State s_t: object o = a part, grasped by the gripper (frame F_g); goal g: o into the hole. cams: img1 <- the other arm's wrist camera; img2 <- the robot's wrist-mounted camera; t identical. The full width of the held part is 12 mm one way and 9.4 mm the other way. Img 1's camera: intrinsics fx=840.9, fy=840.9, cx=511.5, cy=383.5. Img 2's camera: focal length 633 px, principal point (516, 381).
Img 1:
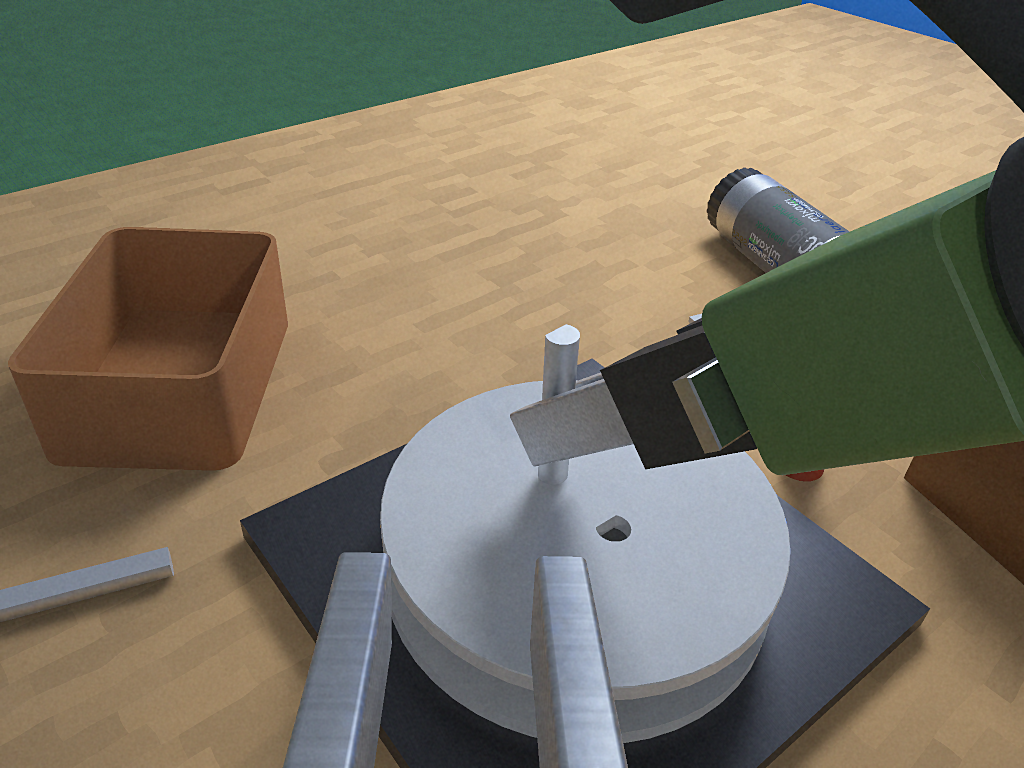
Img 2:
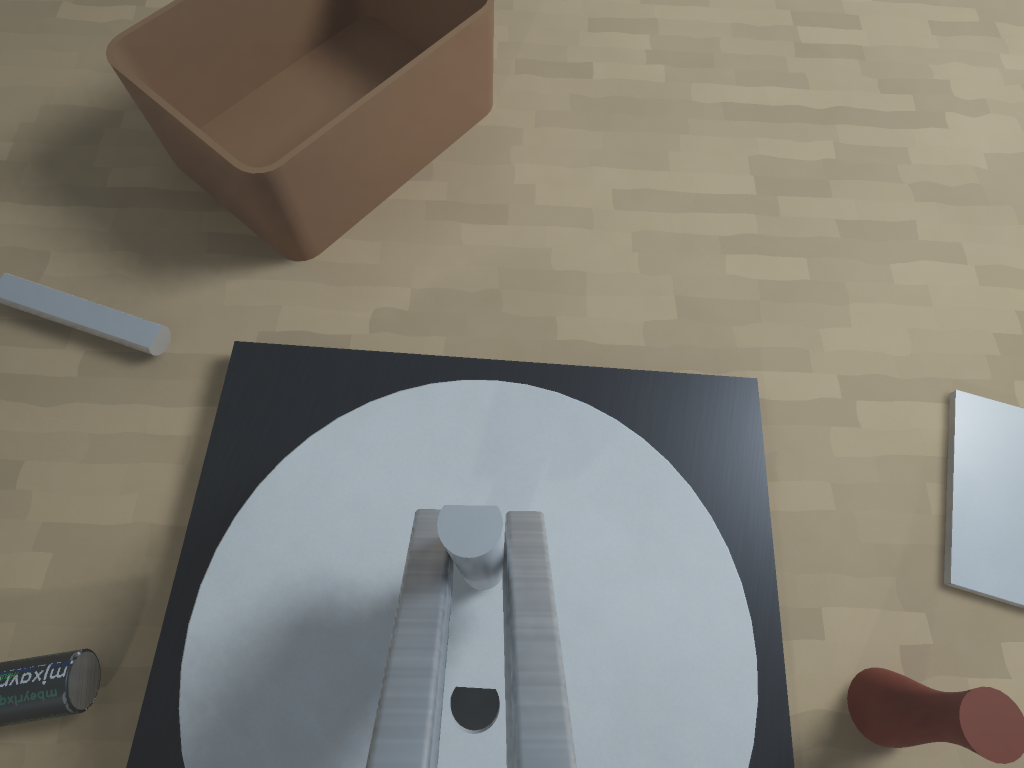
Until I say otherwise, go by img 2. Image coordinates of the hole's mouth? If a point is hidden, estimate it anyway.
(474, 705)
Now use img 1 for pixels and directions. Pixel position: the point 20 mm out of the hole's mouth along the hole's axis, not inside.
(620, 490)
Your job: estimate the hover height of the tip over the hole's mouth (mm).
0
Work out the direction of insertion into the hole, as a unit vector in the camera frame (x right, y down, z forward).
[-0.05, 0.78, 0.62]
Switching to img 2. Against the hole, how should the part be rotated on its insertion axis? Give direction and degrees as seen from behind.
Clockwise 2.8°
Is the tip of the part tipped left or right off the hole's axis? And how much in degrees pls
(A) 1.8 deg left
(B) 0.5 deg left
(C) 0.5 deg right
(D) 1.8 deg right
D
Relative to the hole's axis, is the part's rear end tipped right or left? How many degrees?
1.8 deg left
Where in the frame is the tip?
(483, 568)
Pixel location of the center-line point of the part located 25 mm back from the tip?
(479, 556)
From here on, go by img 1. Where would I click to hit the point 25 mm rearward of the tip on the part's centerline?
(556, 427)
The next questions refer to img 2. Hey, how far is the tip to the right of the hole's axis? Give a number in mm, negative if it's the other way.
2
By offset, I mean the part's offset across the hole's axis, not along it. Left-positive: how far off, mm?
-2 mm
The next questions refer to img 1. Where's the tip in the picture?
(552, 473)
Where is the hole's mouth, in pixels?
(613, 527)
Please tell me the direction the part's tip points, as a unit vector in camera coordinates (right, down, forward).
[-0.02, 0.77, 0.64]
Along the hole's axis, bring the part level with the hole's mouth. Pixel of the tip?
(552, 474)
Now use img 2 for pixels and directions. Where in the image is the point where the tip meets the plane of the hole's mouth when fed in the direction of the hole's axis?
(483, 568)
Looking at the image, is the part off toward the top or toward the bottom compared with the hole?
It's off toward the top of the image.
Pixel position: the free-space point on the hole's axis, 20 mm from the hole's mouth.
(473, 712)
